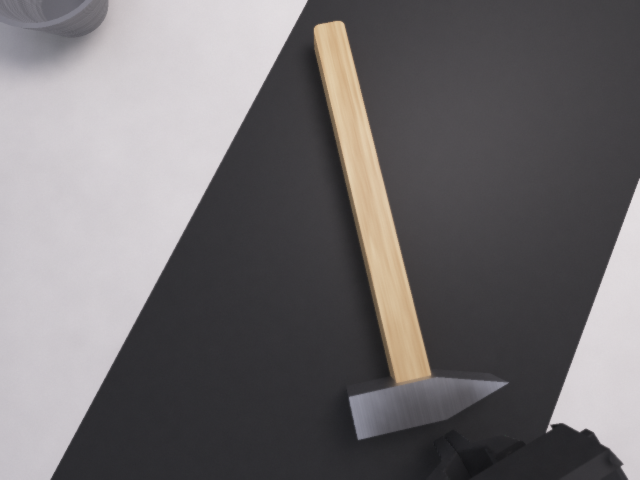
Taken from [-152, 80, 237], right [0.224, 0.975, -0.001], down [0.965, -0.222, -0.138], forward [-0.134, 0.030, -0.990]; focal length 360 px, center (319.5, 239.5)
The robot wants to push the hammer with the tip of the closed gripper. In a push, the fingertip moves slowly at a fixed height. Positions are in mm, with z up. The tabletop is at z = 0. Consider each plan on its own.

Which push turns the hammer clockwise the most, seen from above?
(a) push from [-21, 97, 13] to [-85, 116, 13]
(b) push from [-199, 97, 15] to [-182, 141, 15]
(b)
